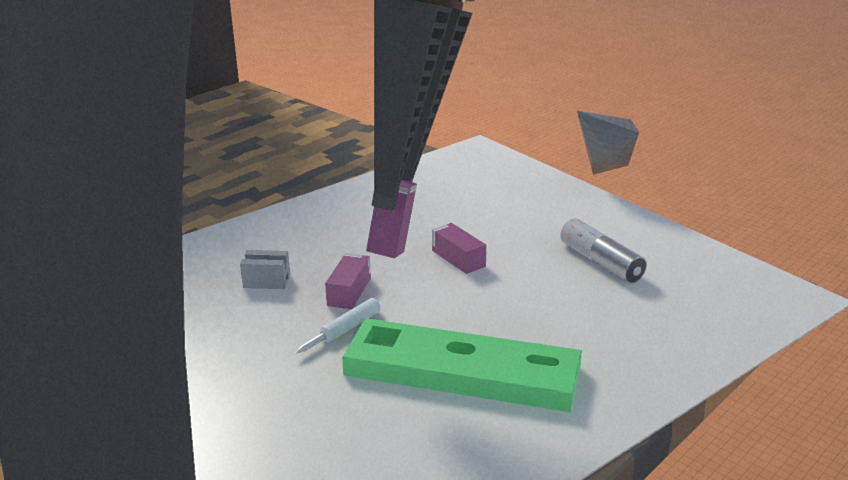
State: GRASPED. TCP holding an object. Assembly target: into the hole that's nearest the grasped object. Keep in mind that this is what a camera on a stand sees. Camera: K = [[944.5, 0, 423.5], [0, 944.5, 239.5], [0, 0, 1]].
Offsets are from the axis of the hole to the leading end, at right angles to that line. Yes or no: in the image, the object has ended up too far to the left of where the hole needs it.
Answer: No
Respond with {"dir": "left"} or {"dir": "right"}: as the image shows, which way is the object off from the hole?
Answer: {"dir": "right"}
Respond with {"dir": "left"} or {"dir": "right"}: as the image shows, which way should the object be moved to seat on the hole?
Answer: {"dir": "left"}
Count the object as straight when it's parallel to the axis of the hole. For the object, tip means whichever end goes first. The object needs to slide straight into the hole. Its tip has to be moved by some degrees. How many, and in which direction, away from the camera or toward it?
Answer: 14.8 degrees, away from the camera.
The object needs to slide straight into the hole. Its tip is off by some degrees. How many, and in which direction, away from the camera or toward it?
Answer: 14.8 degrees, toward the camera.
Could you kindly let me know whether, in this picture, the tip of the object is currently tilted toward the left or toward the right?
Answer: The tip is tilted toward the left.
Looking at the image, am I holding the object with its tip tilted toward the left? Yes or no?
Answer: Yes
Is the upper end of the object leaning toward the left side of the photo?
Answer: No
